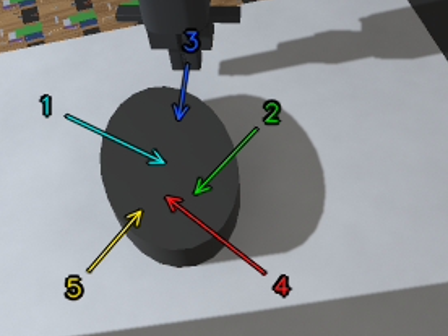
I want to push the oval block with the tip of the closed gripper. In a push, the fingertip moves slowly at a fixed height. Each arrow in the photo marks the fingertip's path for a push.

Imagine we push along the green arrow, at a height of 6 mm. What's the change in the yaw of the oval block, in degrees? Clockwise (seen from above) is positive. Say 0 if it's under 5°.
29
